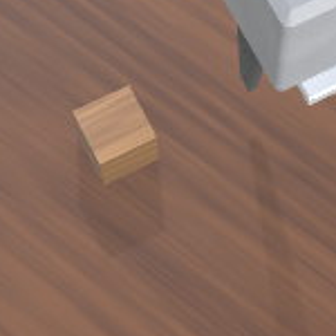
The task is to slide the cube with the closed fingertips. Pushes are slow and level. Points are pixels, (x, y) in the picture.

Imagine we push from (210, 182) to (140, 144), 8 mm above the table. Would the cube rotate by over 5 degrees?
Yes.
